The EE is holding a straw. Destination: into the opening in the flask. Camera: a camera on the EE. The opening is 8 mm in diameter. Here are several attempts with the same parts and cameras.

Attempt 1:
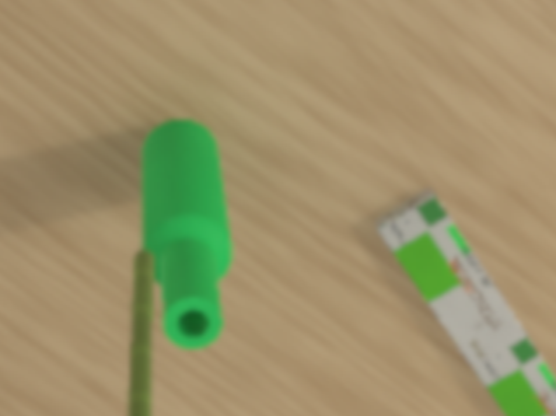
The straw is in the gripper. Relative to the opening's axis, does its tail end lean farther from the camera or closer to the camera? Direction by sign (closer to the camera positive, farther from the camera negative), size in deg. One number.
2
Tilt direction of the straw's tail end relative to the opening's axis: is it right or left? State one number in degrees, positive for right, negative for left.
-1
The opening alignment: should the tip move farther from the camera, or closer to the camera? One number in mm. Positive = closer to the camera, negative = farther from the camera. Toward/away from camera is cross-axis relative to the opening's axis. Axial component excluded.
-32.6
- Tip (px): (143, 258)
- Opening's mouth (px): (192, 324)

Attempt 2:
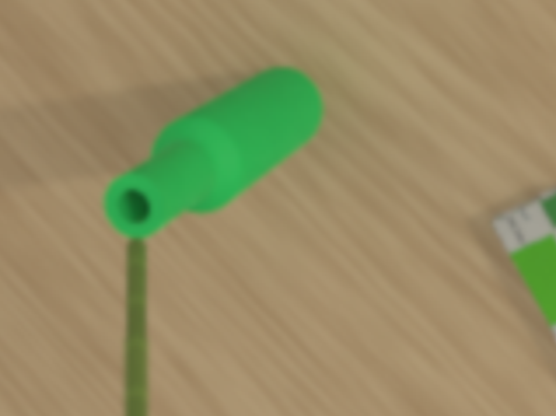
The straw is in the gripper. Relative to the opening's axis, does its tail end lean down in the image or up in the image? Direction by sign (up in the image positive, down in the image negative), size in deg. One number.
-8
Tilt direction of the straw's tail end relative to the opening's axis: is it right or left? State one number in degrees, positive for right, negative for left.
24
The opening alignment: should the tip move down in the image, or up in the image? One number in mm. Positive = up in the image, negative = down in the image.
4.9
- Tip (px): (136, 246)
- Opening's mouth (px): (133, 206)

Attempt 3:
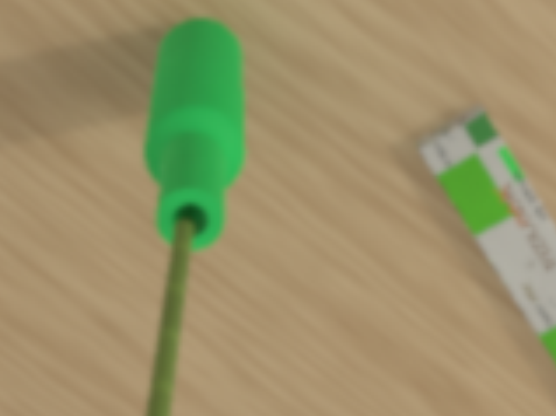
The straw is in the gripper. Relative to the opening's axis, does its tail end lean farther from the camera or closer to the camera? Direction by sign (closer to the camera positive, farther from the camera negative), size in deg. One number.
-3
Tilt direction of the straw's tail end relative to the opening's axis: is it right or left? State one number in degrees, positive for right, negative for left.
-2
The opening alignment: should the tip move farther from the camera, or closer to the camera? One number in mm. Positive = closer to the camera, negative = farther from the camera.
-0.7
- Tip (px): (183, 229)
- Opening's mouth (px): (190, 220)

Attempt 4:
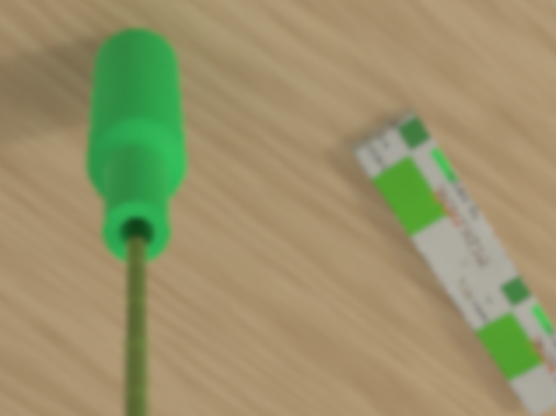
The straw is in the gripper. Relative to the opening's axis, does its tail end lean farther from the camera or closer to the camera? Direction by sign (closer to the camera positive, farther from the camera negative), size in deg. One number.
0
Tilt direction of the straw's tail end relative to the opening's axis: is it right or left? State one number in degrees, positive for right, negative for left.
0
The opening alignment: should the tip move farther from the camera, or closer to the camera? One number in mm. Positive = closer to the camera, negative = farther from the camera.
0.0
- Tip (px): (136, 246)
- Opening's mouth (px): (136, 233)

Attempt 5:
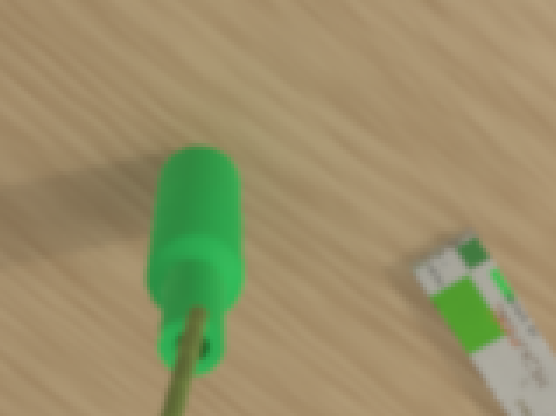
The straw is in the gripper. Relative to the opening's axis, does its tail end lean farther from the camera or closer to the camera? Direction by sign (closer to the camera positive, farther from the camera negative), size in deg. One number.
5
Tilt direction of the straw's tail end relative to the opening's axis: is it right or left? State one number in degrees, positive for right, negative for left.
-4
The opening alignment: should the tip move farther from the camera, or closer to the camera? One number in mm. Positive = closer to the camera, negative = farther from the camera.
-8.2
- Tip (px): (197, 314)
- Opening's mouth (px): (191, 347)

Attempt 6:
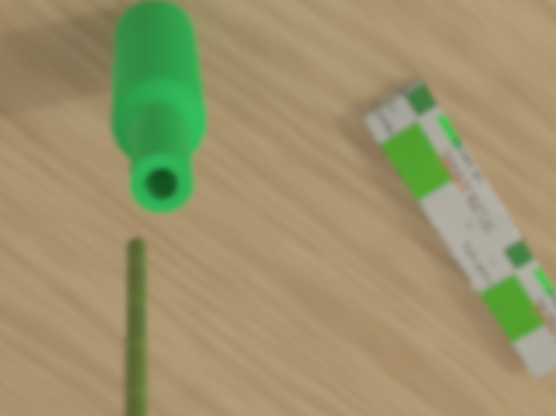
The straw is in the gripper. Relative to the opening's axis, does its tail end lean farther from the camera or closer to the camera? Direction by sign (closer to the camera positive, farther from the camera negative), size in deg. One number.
0
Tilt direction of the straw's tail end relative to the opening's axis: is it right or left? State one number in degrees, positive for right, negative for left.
0
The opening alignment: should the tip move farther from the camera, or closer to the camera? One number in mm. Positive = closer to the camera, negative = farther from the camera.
2.6
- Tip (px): (136, 246)
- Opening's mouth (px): (161, 184)

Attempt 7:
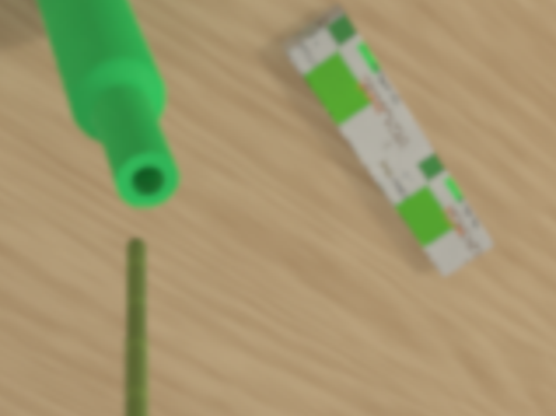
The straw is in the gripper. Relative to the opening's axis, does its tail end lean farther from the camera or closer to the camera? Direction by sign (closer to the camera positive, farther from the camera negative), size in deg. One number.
11
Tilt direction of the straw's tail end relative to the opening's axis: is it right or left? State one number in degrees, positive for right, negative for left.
-8
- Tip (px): (136, 246)
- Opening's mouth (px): (147, 181)

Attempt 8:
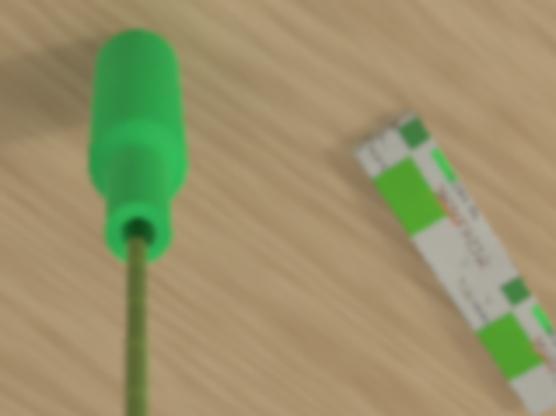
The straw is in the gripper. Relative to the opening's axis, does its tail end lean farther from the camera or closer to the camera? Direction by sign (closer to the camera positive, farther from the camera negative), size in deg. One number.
0
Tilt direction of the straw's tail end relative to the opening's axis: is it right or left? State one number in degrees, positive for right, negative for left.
0
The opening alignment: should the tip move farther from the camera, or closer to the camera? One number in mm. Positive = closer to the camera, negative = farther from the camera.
-0.2
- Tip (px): (136, 246)
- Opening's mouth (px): (138, 234)
